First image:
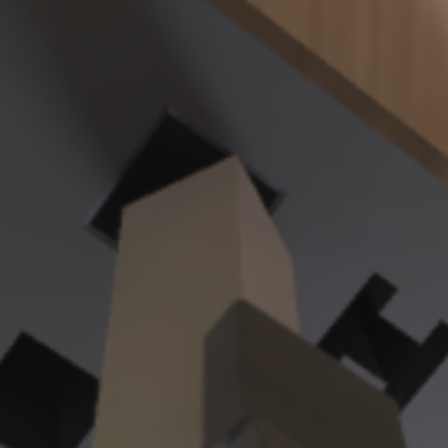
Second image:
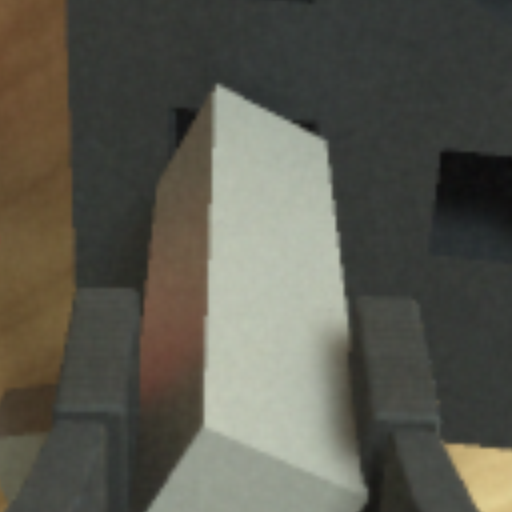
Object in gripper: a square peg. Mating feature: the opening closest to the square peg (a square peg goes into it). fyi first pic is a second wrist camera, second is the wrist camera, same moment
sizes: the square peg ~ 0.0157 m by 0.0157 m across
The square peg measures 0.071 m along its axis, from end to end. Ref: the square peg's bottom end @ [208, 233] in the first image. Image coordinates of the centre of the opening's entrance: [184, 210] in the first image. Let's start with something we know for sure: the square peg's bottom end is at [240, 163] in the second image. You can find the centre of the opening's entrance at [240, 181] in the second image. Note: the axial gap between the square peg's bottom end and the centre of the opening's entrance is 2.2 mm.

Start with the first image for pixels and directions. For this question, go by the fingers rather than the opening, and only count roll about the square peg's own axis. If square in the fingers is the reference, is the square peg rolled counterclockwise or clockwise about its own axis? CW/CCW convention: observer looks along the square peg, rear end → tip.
Clockwise
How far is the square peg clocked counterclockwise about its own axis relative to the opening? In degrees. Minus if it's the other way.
-26.4
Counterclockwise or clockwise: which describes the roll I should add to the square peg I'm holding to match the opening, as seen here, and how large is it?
Counterclockwise, 26.4°.
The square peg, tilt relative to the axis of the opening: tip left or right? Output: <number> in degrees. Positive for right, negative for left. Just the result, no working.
4.9
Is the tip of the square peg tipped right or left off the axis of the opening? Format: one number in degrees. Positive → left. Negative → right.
-4.9
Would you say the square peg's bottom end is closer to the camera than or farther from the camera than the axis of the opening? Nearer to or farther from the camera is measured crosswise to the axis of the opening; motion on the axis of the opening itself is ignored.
Farther
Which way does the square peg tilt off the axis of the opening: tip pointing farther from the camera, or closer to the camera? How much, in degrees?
Closer, 7.3 degrees
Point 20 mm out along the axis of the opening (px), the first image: [192, 258]
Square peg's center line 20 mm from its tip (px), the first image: [208, 307]
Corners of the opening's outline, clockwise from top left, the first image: [168, 113], [280, 195], [199, 300], [88, 225]
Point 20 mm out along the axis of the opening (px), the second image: [214, 260]
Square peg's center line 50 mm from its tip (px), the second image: [241, 386]
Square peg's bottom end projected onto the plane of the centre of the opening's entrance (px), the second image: [243, 155]
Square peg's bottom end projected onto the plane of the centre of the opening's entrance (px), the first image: [207, 228]
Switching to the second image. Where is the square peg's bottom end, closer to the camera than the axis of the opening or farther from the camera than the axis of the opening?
Closer
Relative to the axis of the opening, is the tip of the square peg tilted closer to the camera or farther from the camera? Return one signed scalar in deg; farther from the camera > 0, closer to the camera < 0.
4.0
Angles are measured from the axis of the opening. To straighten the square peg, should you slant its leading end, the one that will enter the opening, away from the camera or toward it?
toward
